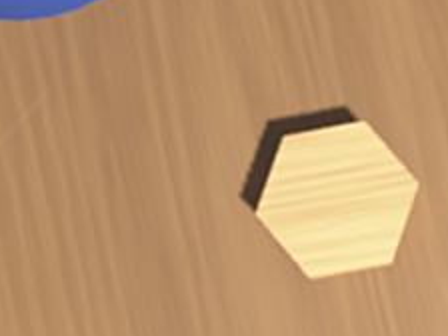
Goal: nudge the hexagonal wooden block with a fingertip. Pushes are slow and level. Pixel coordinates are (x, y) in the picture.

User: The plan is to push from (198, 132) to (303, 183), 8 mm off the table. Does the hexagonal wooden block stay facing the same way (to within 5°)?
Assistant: Yes.
